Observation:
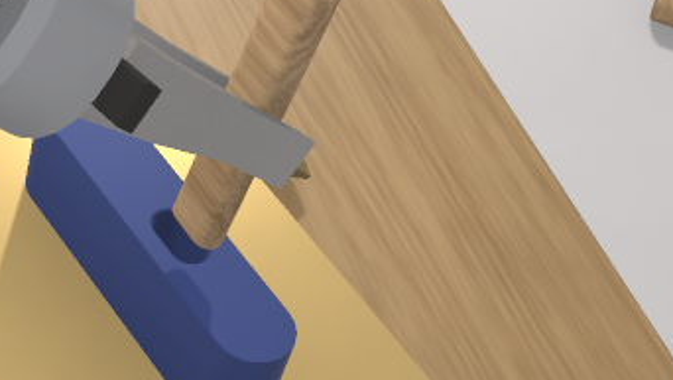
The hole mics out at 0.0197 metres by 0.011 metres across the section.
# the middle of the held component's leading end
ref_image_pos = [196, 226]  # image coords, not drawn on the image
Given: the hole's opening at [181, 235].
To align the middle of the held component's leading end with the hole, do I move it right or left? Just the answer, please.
left

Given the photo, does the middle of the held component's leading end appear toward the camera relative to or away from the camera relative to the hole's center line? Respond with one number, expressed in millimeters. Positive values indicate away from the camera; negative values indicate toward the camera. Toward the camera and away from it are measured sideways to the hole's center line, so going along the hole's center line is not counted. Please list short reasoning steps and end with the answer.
Tip at [196, 226], hole at [181, 235]
Gap along the axis ≈ 8.6 mm
Pushed straight in, it lands at [190, 246]
Its miss has a component of 7.9 px toward the camera
Scale that way ≈ 2.79 px/mm
Offset = 7.9 / 2.79 = 2.8 mm
=> -2.8

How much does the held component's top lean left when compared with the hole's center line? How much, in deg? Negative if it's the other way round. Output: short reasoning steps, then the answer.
Tip at [196, 226]
50 mm back along its center line: [257, 96]
If it were straight, that would be at [234, 101]
The difference has a component of 20.6 px right
At about 4.1 px/mm, that's 20.6 / 4.1 = 5.0 mm
Its top leans asin(5.0 / 50) = 6° that way, so its tip points left
=> -6

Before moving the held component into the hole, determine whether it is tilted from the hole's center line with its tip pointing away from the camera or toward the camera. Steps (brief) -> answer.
If it were straight, the held component would be seen about 41° from end-on
It's seen about 46° from end-on
Its top leans 46 - 41 = 5° away from the camera, so its tip points toward the camera
=> toward

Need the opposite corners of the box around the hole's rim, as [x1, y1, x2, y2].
[152, 209, 210, 262]

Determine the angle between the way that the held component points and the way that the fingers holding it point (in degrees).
57 degrees

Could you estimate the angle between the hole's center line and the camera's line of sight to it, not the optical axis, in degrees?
40 degrees

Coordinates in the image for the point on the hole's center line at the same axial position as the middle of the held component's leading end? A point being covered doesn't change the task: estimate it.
[187, 216]
